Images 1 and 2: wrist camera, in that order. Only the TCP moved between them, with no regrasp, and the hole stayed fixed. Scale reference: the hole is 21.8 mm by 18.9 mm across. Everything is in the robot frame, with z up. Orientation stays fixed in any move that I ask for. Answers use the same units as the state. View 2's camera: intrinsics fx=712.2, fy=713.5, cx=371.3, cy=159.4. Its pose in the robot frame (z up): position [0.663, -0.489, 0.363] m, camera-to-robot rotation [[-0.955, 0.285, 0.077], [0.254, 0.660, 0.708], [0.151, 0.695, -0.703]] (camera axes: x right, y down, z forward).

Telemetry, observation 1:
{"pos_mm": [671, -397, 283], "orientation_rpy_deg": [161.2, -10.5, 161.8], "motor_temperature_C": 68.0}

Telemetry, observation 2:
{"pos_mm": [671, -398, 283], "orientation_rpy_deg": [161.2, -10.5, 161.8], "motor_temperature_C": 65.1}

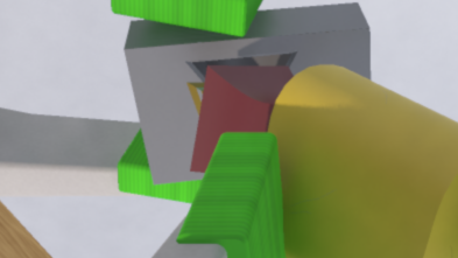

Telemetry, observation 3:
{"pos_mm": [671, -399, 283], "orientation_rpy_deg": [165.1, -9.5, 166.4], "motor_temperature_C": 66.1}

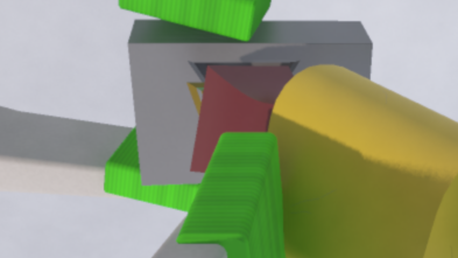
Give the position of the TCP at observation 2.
[671, -398, 283]

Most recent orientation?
[165.1, -9.5, 166.4]

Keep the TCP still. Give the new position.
[671, -399, 283]
